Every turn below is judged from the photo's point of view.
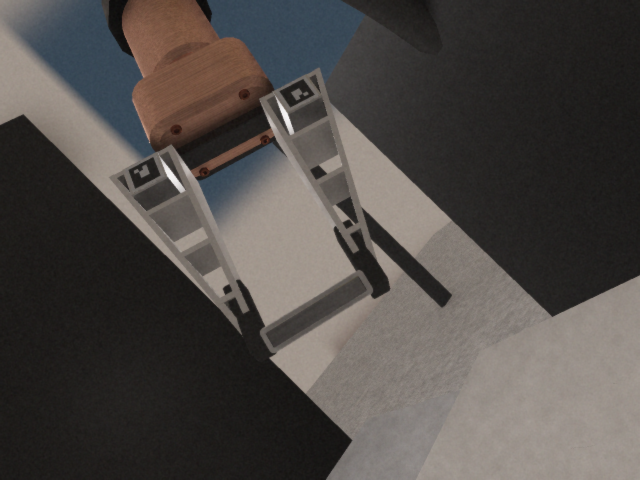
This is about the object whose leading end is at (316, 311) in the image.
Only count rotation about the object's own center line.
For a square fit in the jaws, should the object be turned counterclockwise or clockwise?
Clockwise
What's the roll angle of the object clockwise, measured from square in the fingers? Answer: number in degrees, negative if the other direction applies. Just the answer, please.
-3
